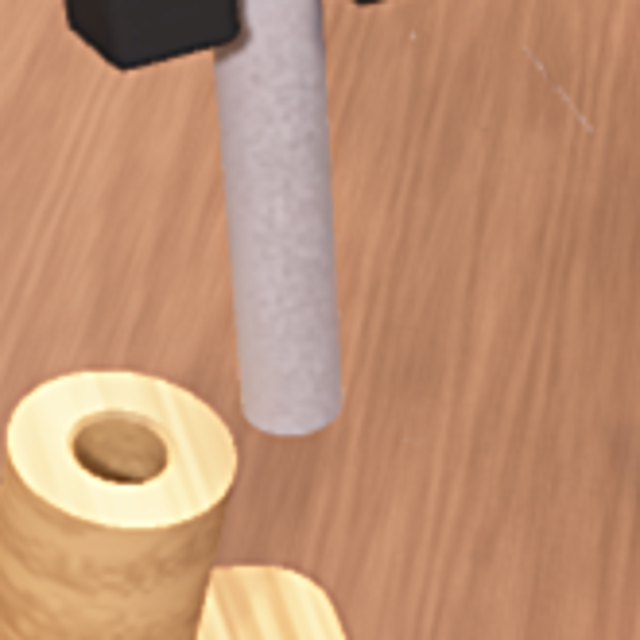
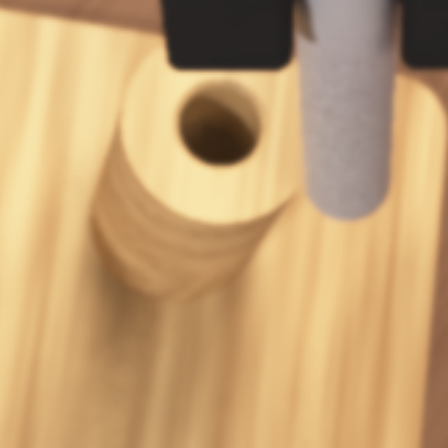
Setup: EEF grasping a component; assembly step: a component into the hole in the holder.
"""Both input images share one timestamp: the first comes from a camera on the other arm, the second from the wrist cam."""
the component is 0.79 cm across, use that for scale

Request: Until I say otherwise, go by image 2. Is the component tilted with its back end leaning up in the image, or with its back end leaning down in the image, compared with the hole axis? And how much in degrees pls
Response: Up, 7°
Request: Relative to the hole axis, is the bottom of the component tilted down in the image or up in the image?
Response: Down
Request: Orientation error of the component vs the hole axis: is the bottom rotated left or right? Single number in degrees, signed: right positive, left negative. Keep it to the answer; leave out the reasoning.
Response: 11
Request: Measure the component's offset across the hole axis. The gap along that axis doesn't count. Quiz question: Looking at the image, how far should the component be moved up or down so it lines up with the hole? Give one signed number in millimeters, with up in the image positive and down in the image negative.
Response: +8 mm
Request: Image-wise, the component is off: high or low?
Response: Low
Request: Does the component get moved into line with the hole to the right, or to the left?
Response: left
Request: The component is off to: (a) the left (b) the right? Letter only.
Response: b
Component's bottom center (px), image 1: (292, 414)
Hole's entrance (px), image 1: (121, 446)
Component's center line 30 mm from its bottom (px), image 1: (270, 87)
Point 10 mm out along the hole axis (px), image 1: (138, 355)
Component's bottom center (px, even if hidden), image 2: (347, 185)
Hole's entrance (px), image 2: (221, 124)
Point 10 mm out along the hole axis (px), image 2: (236, 93)
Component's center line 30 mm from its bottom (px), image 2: (346, 39)
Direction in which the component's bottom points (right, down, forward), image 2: [0.00, 0.45, 0.89]
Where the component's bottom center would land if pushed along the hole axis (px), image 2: (330, 207)
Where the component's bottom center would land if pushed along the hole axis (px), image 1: (274, 491)
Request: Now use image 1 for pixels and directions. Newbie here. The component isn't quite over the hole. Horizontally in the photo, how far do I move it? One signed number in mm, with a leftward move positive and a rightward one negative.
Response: +13 mm
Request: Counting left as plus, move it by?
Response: 13 mm
